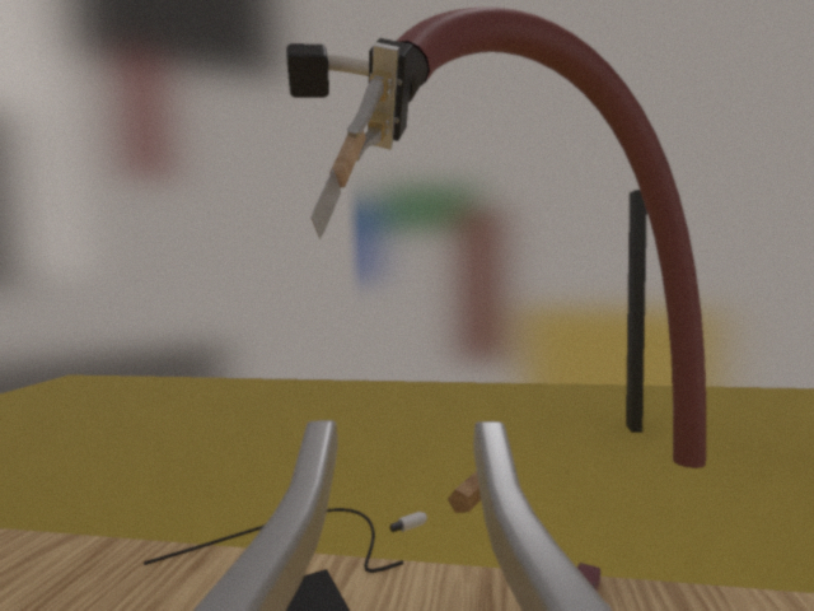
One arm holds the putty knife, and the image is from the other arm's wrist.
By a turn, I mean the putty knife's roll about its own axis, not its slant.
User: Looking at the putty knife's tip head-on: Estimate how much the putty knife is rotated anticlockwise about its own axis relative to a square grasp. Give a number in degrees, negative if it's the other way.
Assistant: 16

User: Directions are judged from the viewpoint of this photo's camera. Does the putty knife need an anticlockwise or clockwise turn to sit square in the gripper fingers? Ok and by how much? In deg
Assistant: 16° clockwise
